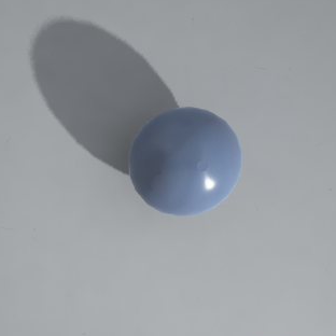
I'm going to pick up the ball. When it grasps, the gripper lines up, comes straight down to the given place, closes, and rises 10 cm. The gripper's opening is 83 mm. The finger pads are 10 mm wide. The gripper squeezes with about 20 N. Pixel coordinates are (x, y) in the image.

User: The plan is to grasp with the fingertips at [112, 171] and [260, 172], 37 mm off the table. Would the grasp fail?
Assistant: No
